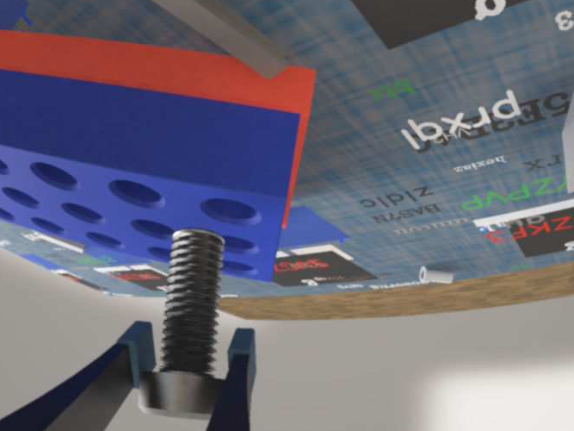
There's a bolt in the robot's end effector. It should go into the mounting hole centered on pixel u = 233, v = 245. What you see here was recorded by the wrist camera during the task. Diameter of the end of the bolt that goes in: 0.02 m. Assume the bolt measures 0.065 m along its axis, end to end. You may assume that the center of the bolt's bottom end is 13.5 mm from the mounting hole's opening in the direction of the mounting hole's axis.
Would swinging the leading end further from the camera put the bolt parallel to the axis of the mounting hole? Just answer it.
no
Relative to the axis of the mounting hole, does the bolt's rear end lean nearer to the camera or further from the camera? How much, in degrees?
nearer, 3°
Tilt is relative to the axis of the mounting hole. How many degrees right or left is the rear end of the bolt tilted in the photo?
6° right.
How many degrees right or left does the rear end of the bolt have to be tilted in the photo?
6° left.
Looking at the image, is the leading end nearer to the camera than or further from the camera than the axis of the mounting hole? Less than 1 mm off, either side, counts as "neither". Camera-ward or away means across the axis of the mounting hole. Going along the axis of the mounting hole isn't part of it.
nearer
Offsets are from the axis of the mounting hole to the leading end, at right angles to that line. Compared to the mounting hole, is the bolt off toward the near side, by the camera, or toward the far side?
Toward the near side, 41.2 mm.
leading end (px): [199, 237]
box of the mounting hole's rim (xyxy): [212, 237, 255, 253]
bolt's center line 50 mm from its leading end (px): [187, 372]
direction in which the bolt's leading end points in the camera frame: [0.00, -0.83, 0.56]
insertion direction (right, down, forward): [0.12, -0.83, 0.54]
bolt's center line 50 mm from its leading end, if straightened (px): [170, 370]
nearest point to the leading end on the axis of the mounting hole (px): [228, 272]
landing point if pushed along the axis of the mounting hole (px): [206, 204]
